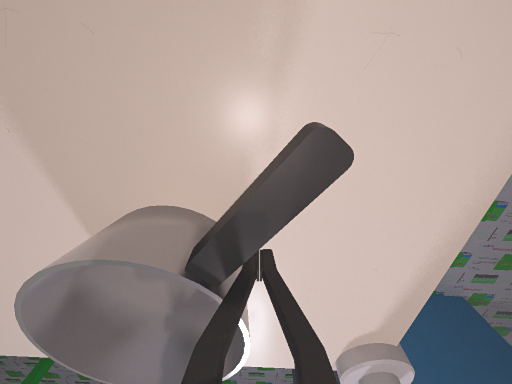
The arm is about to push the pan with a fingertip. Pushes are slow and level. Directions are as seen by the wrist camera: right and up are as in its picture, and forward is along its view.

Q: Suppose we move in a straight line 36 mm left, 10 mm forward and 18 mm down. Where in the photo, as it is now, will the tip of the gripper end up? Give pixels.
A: [211, 274]

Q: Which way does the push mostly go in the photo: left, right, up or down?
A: left

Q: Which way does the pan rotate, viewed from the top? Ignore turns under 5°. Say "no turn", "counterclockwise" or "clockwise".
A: no turn

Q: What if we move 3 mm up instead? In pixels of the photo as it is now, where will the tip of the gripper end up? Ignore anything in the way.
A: [259, 250]

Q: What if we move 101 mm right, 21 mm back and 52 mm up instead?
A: [431, 177]

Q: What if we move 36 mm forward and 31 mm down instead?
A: [258, 276]

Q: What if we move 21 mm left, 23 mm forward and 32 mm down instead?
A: [233, 285]
